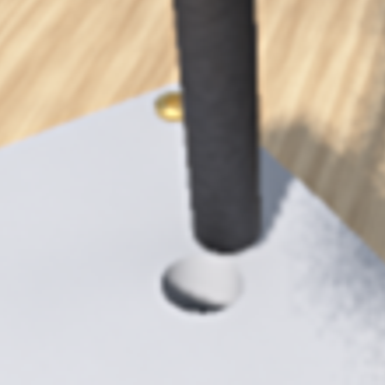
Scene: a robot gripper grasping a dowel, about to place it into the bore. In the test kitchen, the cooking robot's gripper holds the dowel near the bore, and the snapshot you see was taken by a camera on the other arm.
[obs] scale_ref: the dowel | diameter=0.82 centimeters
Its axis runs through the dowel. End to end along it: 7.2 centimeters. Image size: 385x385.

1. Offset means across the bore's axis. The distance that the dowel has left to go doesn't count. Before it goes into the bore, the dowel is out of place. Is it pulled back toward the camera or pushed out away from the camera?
Pushed out
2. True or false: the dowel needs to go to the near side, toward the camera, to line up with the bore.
True
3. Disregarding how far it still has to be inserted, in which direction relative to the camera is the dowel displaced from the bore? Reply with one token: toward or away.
away
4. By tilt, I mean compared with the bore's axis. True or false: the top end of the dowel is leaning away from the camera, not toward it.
False
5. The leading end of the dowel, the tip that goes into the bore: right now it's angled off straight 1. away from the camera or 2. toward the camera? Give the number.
1
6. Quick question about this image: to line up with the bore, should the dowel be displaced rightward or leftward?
It should be displaced leftward.
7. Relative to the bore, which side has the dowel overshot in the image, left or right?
Right
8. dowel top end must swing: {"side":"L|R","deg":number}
{"side":"R","deg":2.6}
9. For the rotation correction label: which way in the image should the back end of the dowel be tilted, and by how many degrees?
Right, 2.6°
